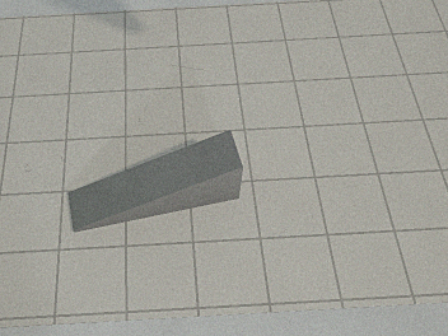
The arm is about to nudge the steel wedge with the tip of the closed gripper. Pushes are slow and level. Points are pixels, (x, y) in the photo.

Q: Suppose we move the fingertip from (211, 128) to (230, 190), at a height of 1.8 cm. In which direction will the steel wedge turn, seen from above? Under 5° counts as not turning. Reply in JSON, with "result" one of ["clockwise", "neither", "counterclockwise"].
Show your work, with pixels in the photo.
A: In the photo, it goes mostly down.
The center of mass is at (175, 181).
The push's line passes right of the center of mass.
Pushing down, right of the center of mass, turns it clockwise.
Answer: {"result": "clockwise"}
